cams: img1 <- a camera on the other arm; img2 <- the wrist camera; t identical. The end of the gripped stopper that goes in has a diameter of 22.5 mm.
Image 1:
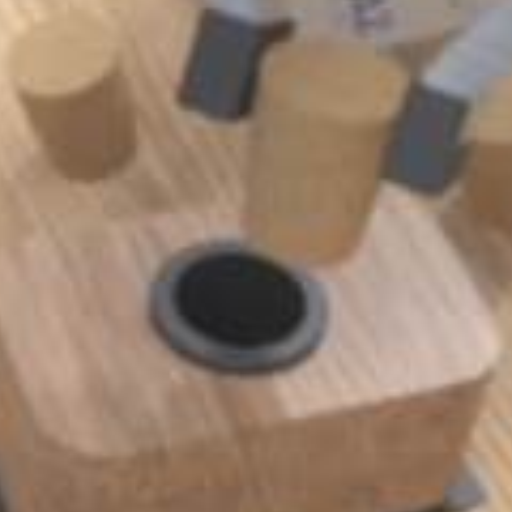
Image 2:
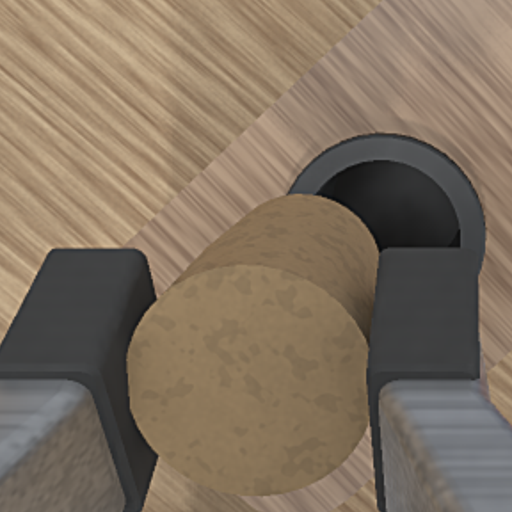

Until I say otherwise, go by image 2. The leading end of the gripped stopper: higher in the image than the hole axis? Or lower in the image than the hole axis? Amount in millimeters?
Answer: higher, 0.3 mm

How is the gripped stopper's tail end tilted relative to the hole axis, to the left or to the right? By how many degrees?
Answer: 0°

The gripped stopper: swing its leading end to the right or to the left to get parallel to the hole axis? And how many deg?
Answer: 0°

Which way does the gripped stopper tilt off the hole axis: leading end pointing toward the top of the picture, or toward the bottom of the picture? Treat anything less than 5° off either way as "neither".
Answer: up

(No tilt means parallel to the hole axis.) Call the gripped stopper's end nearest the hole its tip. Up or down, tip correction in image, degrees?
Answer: Down 8°
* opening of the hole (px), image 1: [240, 299]
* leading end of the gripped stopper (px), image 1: [300, 231]
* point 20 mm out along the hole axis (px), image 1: [256, 213]
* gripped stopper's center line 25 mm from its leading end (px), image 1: [330, 103]
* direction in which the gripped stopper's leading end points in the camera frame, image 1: [-0.25, 0.80, 0.54]
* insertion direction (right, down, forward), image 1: [-0.23, 0.73, 0.65]
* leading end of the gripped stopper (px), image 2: [302, 269]
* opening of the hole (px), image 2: [381, 238]
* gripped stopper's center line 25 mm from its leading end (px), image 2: [260, 361]
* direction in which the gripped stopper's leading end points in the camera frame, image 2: [0.00, -0.20, 0.98]
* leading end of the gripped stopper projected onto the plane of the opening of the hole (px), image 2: [327, 236]
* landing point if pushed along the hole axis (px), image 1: [282, 316]
